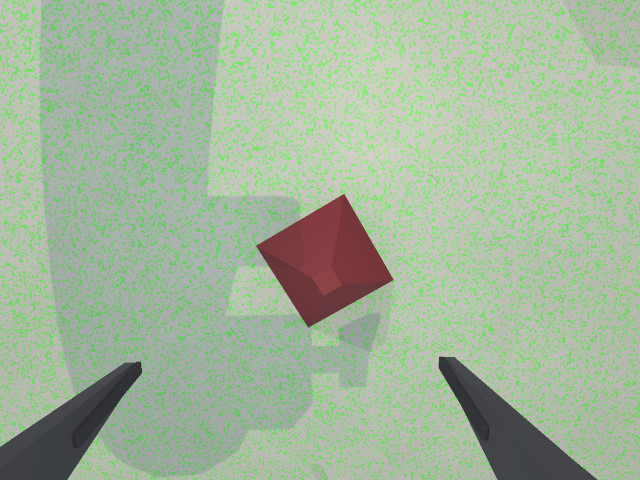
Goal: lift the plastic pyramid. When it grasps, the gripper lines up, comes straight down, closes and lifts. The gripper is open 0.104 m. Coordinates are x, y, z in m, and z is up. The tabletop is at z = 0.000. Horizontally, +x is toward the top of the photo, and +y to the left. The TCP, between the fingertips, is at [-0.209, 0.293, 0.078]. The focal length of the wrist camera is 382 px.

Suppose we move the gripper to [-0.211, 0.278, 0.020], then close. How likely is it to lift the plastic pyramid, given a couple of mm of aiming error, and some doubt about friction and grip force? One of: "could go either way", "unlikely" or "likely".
unlikely

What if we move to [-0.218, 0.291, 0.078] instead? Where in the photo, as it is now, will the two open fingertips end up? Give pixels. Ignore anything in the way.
[148, 389] and [441, 384]

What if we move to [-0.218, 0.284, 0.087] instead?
[157, 406] and [470, 400]
